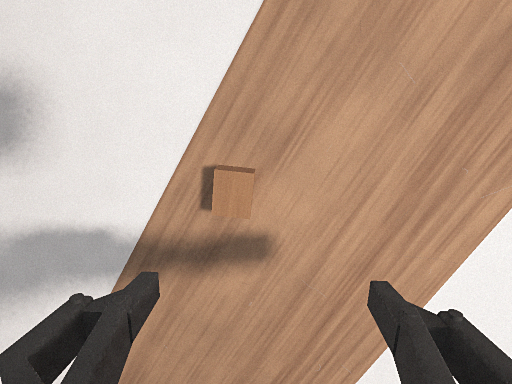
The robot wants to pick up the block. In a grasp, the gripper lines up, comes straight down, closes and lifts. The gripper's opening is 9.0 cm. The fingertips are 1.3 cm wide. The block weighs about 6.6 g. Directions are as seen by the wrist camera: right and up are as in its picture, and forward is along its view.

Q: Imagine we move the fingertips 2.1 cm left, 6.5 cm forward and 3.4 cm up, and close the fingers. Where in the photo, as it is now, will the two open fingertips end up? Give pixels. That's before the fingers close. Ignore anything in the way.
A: [158, 201] and [297, 206]

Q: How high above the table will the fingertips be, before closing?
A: 0.7 cm

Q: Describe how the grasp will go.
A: It's held firmly, and lifts cleanly.

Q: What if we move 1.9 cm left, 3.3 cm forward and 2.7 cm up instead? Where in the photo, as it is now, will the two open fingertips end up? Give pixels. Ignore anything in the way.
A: [143, 216] and [308, 222]

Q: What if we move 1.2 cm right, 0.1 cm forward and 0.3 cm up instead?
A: [186, 277] and [394, 286]
